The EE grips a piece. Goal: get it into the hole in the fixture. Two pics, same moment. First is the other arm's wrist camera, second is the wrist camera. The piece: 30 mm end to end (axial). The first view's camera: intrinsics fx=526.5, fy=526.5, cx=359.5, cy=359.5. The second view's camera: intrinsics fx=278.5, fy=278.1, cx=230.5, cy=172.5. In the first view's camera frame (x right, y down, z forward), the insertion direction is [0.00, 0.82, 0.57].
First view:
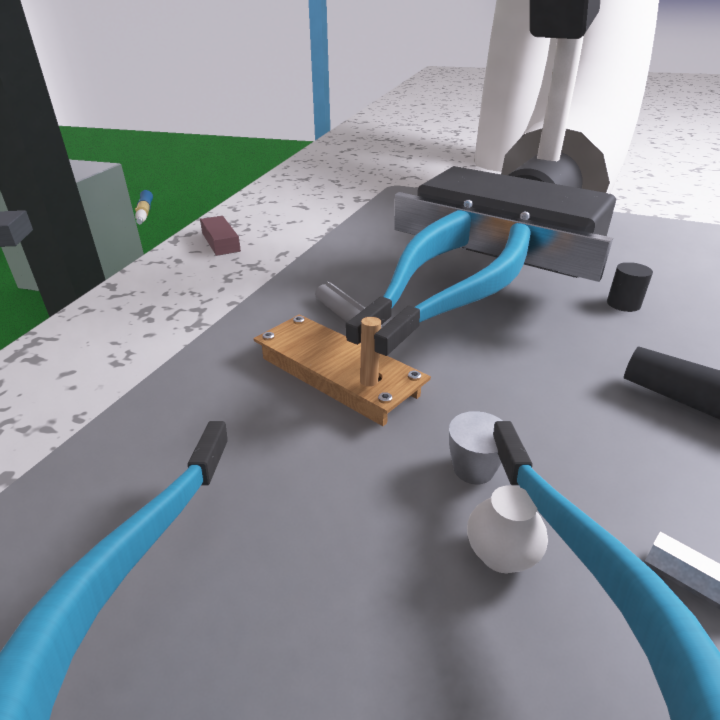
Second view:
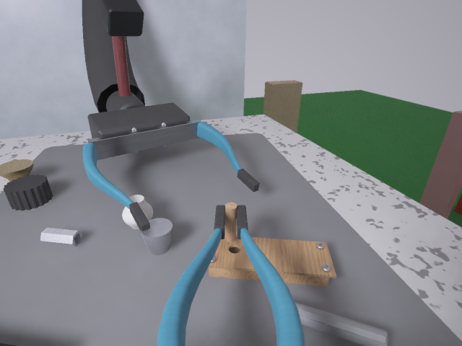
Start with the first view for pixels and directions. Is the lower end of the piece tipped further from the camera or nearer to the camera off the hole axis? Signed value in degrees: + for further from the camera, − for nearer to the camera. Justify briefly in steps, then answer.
If it were straight, the piece would be seen about 53° from end-on
It's seen about 56° from end-on
Its rear end leans 56 - 53 = 3° further from the camera, so its lower end points nearer to the camera
Answer: -3
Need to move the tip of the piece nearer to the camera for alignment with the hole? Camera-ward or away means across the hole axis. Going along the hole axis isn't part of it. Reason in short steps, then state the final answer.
The first view: lower end at [368, 381], hole at [373, 376]
The second view: lower end at [230, 238], hole at [234, 249]
Let g be the gap along the axis, d the offset away from the first view's camera, and s the offset to the right in the first view
s ≈ -1.9 mm
In the first view it looks -2.0 mm out along the axis: 0.8 g + 0.6 d = -2.0
In the second view it looks 7.7 mm out along the axis: 0.74 g - 0.55 d - 0.39 s = 7.7
Solving: g = 3.5 mm, d = -8.0 mm
Answer: no
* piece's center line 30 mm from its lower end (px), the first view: [371, 322]
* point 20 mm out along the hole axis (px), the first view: [373, 340]
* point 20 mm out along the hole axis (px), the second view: [234, 227]
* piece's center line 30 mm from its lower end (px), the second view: [231, 206]
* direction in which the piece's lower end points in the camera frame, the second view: [-0.01, 0.86, 0.50]
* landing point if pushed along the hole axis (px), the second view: [230, 241]
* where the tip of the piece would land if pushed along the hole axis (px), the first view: [368, 387]
